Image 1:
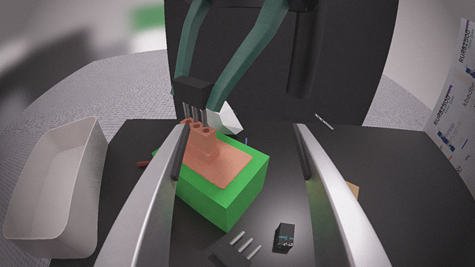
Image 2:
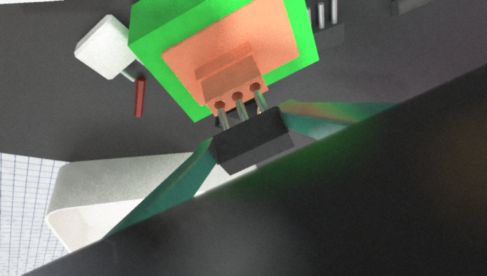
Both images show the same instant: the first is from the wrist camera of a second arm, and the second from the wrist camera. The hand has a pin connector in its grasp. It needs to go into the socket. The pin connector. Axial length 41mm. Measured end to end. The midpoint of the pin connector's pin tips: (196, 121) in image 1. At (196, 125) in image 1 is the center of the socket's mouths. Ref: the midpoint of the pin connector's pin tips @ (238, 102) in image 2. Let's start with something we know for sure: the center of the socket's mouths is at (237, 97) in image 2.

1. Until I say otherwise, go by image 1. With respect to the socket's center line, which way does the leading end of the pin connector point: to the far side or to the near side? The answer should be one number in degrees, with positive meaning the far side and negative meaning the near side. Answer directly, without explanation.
1

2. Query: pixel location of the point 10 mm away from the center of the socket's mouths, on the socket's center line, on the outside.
(195, 116)

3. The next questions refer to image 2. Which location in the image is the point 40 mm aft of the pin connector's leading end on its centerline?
(257, 154)

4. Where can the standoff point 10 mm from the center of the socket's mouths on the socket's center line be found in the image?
(241, 107)

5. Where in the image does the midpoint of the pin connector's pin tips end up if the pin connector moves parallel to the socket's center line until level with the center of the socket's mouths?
(237, 97)

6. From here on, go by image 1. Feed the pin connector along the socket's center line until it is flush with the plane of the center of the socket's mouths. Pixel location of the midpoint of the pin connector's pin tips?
(196, 125)
